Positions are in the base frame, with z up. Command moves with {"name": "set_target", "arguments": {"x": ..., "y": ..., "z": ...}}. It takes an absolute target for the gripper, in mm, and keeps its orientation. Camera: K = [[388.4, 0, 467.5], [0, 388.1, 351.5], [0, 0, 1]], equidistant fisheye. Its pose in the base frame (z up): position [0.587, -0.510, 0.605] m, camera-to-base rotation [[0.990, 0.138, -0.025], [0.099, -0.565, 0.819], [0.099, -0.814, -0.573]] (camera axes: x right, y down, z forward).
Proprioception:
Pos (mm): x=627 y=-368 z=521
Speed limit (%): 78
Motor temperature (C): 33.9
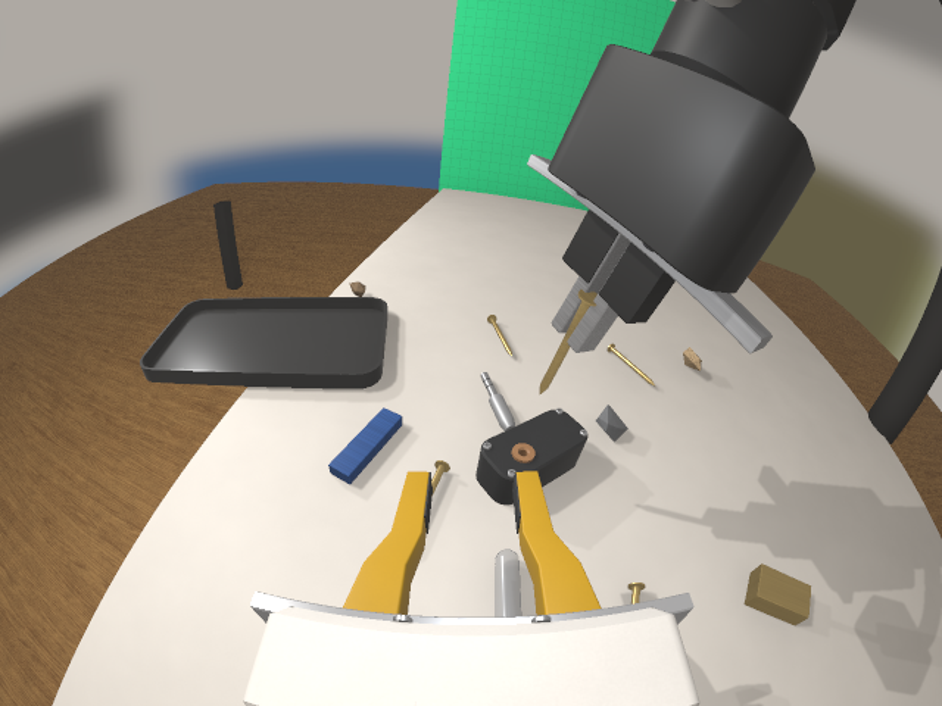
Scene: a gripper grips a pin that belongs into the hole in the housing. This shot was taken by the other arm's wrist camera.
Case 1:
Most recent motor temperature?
33.9 C

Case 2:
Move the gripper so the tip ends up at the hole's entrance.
{"name": "set_target", "arguments": {"x": 628, "y": -368, "z": 477}}

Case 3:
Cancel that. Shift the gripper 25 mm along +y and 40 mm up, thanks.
{"name": "set_target", "arguments": {"x": 627, "y": -343, "z": 561}}
